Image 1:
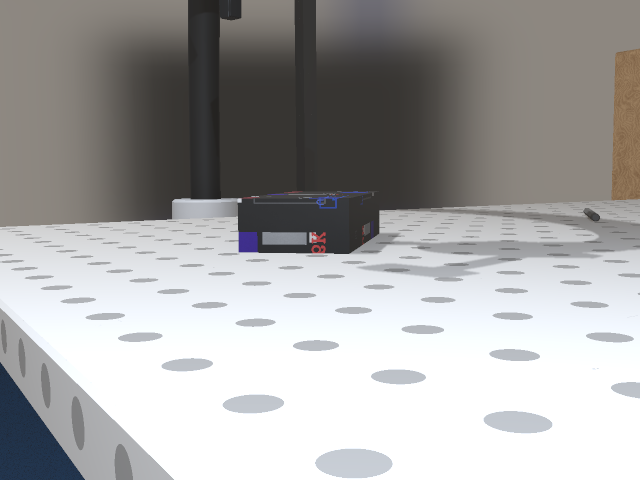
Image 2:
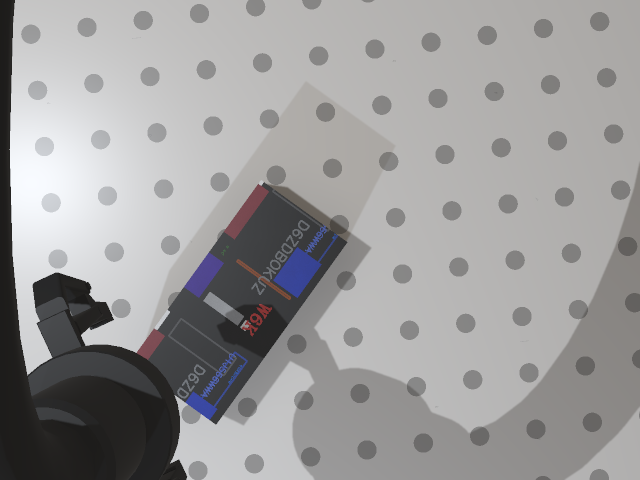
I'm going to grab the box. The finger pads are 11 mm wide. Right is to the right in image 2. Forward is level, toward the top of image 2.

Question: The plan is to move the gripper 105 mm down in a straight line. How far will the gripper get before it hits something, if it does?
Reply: All the way
